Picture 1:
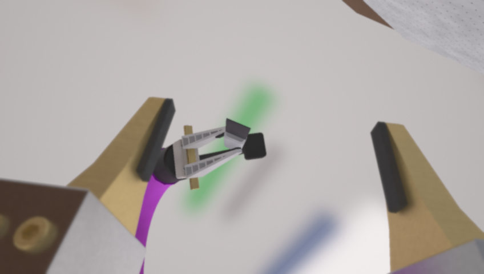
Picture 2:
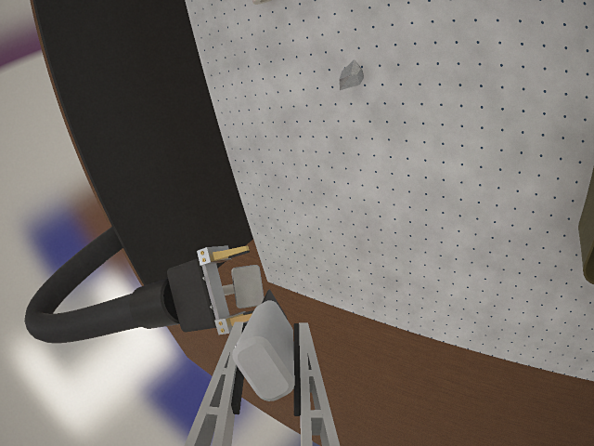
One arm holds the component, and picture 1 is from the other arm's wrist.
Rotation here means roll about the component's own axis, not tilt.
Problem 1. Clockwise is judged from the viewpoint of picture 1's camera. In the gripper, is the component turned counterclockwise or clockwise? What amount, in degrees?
clockwise, 31°
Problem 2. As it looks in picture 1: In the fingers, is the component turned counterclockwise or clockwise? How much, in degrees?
clockwise, 31°
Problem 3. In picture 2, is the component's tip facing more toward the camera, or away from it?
away
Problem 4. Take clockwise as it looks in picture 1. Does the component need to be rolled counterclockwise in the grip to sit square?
yes
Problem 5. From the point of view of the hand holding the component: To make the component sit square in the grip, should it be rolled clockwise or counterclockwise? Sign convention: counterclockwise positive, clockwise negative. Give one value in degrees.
-31
